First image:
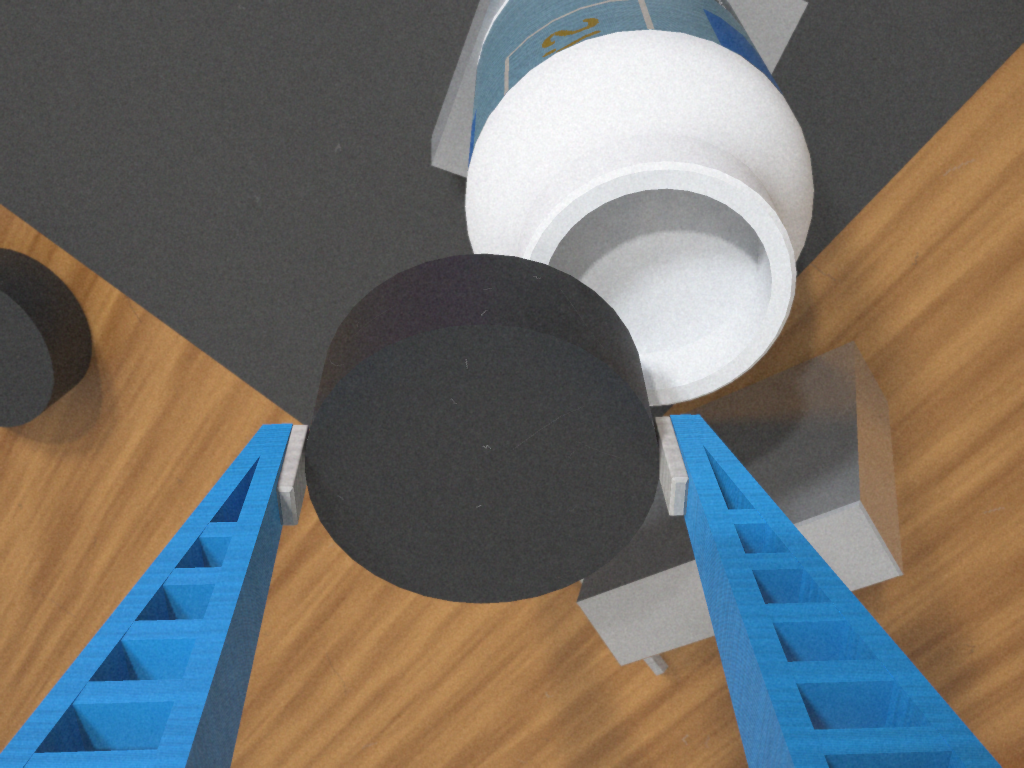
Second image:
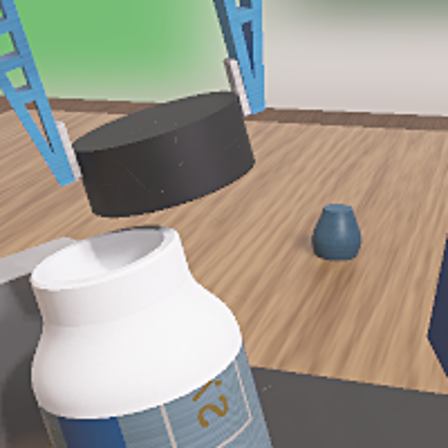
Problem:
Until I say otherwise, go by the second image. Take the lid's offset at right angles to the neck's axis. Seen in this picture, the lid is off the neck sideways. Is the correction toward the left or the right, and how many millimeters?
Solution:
Toward the left, 24.7 mm
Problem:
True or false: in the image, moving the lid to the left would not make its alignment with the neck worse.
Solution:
True
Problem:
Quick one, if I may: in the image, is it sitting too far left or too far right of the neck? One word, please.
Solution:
right
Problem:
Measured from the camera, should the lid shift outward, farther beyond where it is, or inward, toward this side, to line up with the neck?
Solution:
Inward
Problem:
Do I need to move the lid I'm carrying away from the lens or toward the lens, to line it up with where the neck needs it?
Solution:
I need to move it toward the lens.
